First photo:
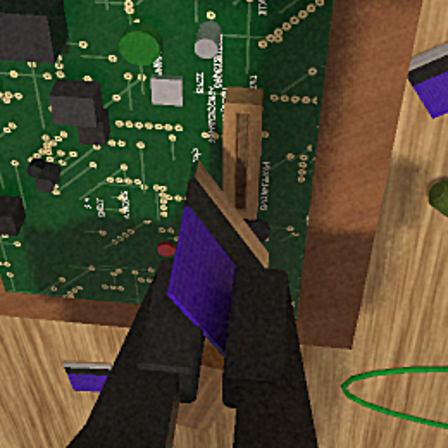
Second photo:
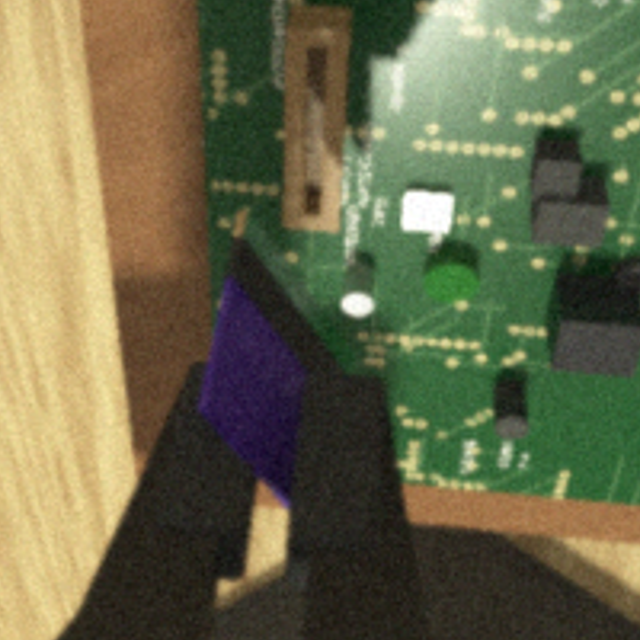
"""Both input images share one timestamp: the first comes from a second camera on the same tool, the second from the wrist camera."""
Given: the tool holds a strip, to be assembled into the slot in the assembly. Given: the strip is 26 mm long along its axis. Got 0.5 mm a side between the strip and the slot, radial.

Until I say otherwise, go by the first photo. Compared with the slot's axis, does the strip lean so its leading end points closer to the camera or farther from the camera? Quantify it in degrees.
0°
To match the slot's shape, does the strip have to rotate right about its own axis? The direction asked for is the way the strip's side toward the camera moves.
yes
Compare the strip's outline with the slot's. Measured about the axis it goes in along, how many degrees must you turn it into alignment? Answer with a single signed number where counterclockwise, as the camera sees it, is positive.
-30 degrees
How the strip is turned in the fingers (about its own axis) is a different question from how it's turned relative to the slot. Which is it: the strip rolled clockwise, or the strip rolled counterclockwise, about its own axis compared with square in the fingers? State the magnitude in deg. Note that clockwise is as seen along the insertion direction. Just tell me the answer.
30° counterclockwise
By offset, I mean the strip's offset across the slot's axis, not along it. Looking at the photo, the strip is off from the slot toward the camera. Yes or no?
Yes
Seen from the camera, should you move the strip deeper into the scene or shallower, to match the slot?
Deeper
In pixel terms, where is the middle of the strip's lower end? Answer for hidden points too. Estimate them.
[232, 209]
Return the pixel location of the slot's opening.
[241, 165]
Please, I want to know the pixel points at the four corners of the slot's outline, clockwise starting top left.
[236, 114], [248, 115], [244, 210], [234, 209]
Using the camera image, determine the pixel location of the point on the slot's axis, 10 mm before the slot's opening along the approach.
[236, 202]
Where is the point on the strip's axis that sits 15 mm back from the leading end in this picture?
[223, 282]
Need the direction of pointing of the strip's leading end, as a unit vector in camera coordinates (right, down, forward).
[0.10, -0.60, 0.80]
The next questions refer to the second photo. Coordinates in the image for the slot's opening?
[314, 136]
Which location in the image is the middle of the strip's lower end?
[299, 285]
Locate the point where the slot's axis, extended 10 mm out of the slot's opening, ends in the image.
[306, 190]
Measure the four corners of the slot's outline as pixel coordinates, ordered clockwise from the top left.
[307, 47], [326, 48], [319, 216], [303, 214]
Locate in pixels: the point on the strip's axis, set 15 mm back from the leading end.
[285, 394]
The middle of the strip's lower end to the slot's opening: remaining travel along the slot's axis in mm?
18.4 mm
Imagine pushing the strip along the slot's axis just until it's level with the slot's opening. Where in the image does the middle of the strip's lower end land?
[313, 179]
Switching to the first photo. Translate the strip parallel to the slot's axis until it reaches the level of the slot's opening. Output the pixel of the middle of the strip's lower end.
[241, 138]
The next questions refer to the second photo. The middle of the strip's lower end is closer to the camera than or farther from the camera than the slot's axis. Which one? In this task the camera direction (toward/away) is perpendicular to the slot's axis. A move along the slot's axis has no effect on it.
farther
